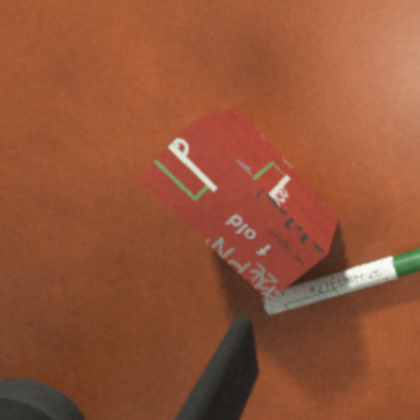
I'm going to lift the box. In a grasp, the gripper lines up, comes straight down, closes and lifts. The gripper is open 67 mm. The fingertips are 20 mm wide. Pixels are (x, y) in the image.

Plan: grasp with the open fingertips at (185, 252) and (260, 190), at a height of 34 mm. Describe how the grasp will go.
A finger hits the box on the way in.
